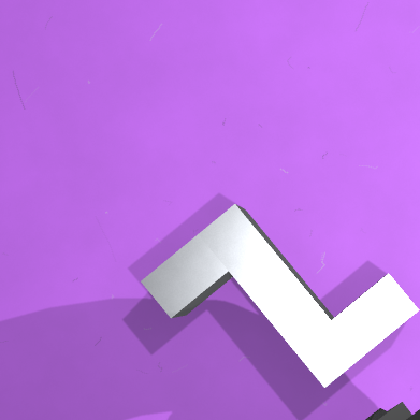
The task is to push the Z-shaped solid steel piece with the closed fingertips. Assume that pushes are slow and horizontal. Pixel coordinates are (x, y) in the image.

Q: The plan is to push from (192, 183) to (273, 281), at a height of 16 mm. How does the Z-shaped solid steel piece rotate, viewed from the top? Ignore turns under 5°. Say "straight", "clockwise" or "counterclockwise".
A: straight
